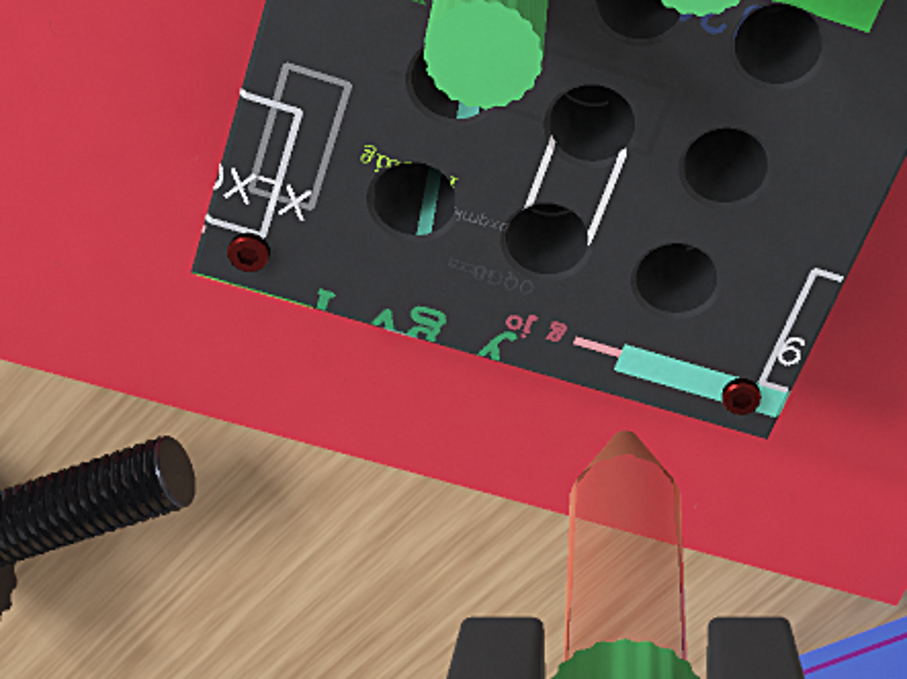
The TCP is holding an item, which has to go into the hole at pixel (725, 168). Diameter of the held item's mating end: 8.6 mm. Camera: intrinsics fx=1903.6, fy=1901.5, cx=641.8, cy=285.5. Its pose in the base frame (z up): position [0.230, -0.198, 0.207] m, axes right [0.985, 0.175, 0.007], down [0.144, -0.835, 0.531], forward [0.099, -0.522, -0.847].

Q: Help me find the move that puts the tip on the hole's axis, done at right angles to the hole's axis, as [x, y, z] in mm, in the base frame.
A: [11.5, -3.6, 0.0]
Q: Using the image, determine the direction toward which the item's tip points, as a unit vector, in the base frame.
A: [0.00, 0.00, -1.00]
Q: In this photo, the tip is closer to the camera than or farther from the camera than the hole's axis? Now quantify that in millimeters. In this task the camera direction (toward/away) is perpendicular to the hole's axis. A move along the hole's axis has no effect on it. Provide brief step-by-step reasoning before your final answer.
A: Tip at (625, 441), hole at (725, 168)
Gap along the axis ≈ 56.2 mm
Pushed straight in, it lands at (625, 122)
Its miss has a component of 50.6 px closer to the camera
Scale that way ≈ 8.3 px/mm
Offset = 50.6 / 8.3 = 6.1 mm
Answer: 6.1 mm closer
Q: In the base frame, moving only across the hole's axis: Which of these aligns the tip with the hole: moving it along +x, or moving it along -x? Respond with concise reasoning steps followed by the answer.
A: Move right ≈ 10.4 mm, along [0.97, 0.23, 0.00]
Move farther from the camera ≈ 6.1 mm, along [0.23, -0.97, 0.00]
x: 10.4 × 0.97 + 6.1 × 0.23 = 11.5 mm
Answer: +x
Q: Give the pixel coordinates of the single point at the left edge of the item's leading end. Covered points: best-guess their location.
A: (612, 441)
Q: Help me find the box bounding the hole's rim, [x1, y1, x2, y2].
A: [683, 130, 768, 204]
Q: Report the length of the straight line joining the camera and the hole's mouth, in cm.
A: 20.5 cm
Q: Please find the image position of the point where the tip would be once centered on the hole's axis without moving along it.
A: (756, 494)
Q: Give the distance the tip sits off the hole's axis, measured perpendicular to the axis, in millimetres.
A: 12.1
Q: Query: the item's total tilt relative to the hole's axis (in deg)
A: 0
